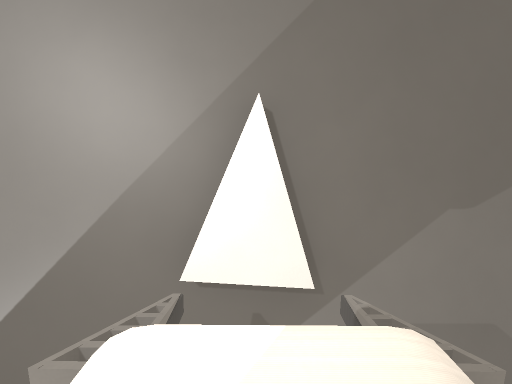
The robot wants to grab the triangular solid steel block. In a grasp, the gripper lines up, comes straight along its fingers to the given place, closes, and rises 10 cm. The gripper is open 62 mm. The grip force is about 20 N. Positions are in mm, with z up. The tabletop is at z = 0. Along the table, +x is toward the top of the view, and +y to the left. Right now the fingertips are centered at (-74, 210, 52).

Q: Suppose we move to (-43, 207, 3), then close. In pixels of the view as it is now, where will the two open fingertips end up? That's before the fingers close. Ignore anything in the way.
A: (212, 221) and (317, 222)

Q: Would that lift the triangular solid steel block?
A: No

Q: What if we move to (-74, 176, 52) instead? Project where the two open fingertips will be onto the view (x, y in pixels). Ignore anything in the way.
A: (268, 302) and (424, 303)

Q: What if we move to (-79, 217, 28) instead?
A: (182, 295) and (310, 296)
